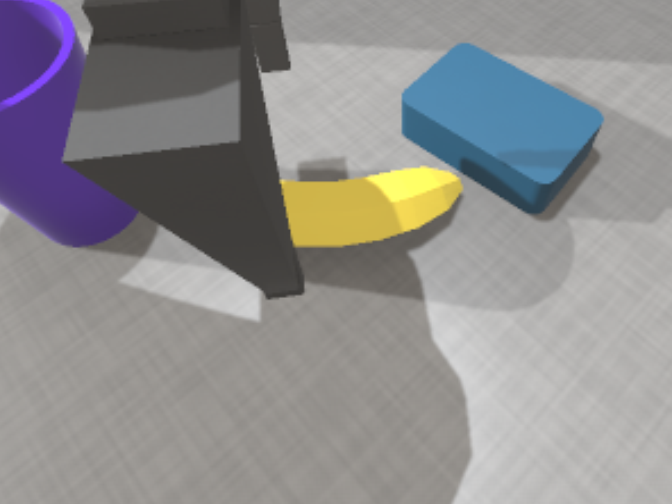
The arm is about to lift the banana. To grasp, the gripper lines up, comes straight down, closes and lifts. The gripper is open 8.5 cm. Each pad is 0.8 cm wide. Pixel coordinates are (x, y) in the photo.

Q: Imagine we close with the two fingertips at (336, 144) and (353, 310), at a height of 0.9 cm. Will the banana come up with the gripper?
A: Yes.
